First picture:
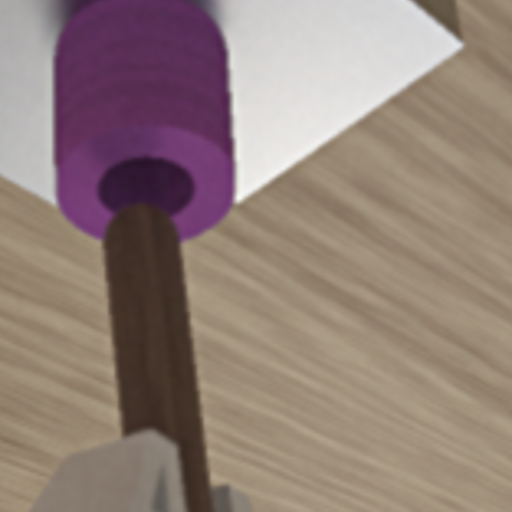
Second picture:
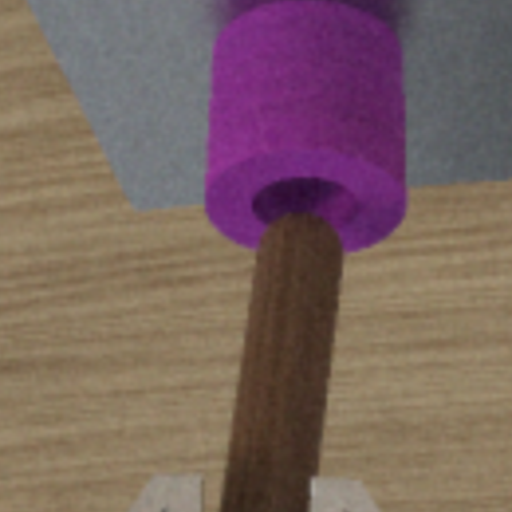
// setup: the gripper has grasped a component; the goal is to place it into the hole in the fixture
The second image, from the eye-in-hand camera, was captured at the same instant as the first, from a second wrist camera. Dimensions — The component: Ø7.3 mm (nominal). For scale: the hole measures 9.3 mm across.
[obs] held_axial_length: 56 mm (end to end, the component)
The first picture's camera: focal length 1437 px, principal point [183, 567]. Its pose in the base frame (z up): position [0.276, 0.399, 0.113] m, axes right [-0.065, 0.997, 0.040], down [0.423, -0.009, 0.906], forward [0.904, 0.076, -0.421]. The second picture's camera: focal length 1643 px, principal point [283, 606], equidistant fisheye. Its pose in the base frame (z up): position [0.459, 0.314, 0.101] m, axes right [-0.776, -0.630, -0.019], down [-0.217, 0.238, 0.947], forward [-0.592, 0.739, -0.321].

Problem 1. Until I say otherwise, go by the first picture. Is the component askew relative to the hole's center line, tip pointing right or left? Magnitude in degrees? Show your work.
Tip at [137, 211]
20 mm back along its center line: [159, 401]
If it were straight, that would be at [144, 393]
The difference has a component of 15.0 px right
At about 11.33 px/mm, that's 15.0 / 11.33 = 1.3 mm
Its back end leans asin(1.3 / 20) = 4° that way, so its tip points left
So: Left, 4°
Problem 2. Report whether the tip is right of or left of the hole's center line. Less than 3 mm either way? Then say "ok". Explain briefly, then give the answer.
Tip at [137, 211], hole at [146, 190]
Gap along the axis ≈ 1.9 mm
Pushed straight in, it lands at [137, 194]
Its miss has a component of 9.1 px left
Scale that way ≈ 10.64 px/mm
Offset = 9.1 / 10.64 = 0.9 mm
So: ok
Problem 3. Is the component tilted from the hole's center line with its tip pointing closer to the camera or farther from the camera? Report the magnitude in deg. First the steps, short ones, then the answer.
Tip at [137, 211]
20 mm back along its center line: [159, 401]
If it were straight, that would be at [144, 393]
The difference has a component of 9.0 px farther from the camera
At about 6.0 px/mm, that's 9.0 / 6.0 = 1.5 mm
Its back end leans asin(1.5 / 20) = 4° that way, so its tip points closer to the camera
So: Closer, 4°
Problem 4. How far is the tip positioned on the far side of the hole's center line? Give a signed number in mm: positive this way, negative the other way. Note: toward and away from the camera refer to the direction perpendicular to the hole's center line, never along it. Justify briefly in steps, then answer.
The first picture: tip at [137, 211], hole at [146, 190]
The second picture: tip at [305, 219], hole at [305, 206]
Let g be the gap along the axis, d the offset away from the first picture's camera, and s the offset to the right in the first picture
s ≈ -0.9 mm
In the first picture it looks 1.9 mm out along the axis: 0.77 g + 0.64 d = 1.9
In the second picture it looks 1.1 mm out along the axis: 0.84 g - 0.32 d + 0.44 s = 1.1
Solving: g = 2.0 mm, d = 0.6 mm
So: 0.6
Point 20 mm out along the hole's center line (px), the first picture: [152, 371]
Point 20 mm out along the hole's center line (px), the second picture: [302, 416]
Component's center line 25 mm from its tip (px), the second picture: [269, 490]
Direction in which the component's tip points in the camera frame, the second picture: [0.12, -0.94, 0.31]
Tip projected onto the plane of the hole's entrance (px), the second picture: [305, 200]
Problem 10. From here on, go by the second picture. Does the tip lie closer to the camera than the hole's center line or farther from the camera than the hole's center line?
Closer
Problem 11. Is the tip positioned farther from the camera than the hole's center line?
No
